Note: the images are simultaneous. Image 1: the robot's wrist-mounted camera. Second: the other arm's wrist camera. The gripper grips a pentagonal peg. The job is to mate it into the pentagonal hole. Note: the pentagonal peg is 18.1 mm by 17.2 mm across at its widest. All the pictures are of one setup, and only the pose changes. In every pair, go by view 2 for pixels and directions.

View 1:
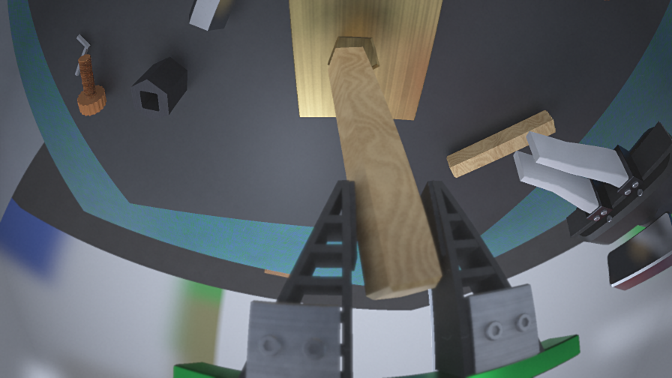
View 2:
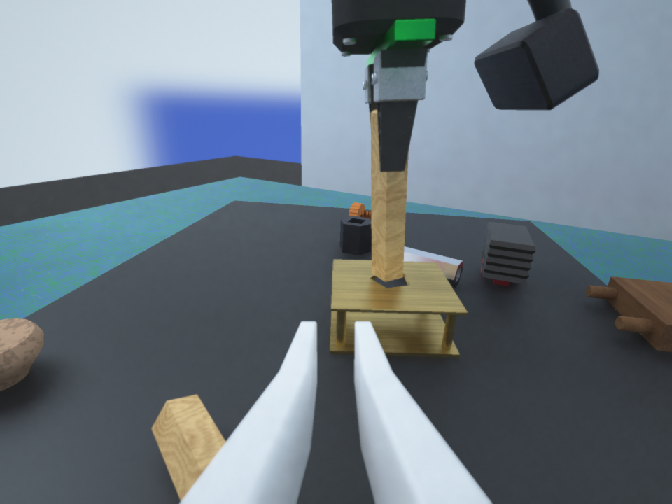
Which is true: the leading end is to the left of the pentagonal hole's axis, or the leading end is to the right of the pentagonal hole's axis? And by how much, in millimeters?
left, 1.9 mm
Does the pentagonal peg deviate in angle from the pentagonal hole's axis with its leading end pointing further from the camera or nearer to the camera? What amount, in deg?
further, 8 deg
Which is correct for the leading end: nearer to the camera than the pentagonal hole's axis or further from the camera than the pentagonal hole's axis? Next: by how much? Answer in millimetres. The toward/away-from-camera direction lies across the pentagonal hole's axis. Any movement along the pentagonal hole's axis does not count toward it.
further, 2.2 mm
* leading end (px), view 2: (388, 274)

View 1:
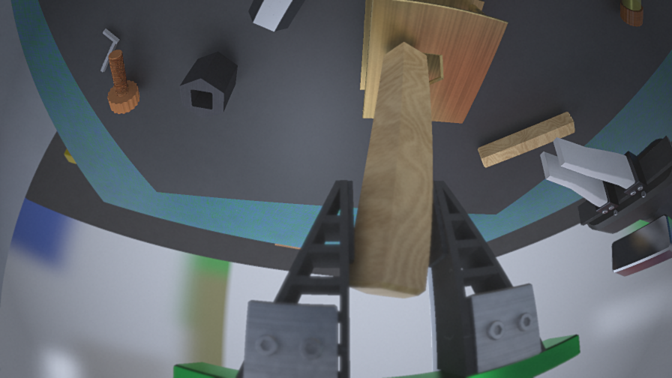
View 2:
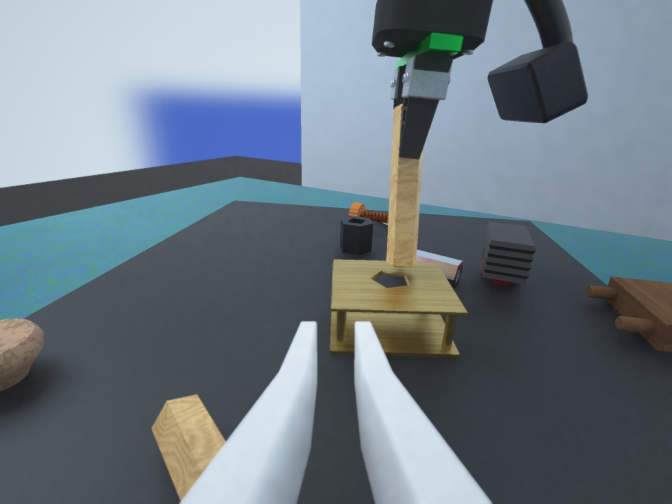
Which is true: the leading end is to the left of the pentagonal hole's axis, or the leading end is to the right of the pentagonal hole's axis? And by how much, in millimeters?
right, 5.4 mm
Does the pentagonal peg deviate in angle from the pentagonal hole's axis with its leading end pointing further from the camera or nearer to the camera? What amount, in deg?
nearer, 11 deg
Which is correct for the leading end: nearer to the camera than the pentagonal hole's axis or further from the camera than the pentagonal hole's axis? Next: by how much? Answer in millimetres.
further, 11.9 mm
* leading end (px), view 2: (401, 265)
